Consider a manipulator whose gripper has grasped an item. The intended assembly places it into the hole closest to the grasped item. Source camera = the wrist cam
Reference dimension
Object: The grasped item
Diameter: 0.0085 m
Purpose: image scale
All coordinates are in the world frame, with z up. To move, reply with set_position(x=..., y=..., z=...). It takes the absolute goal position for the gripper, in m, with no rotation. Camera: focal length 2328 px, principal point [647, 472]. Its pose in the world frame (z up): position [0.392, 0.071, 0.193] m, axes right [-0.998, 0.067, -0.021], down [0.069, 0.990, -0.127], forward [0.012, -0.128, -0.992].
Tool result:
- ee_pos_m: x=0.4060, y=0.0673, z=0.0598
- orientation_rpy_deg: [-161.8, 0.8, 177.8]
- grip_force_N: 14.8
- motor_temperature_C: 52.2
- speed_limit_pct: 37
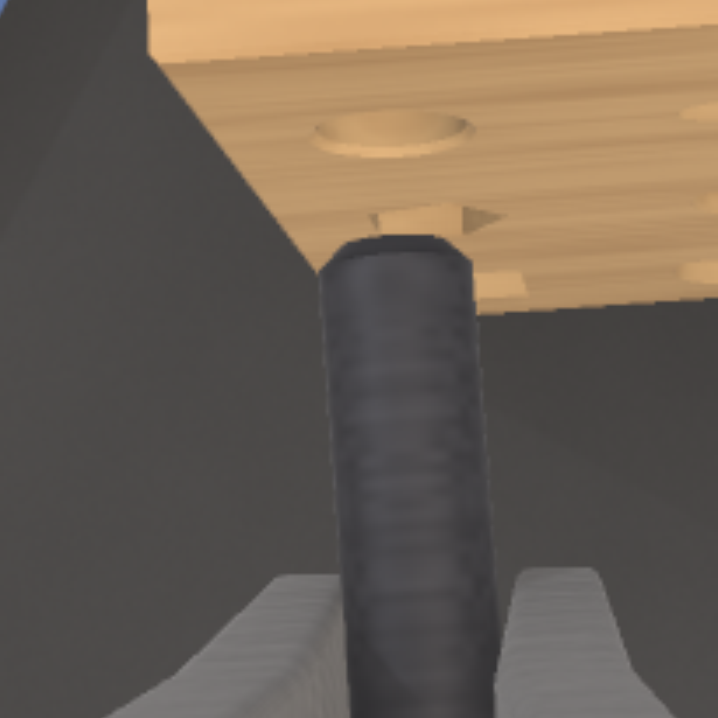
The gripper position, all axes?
x=0.4060, y=0.0673, z=0.0598
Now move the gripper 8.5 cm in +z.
set_position(x=0.4060, y=0.0673, z=0.1448)
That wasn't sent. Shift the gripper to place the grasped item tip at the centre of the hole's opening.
set_position(x=0.4064, y=0.0594, z=0.0541)
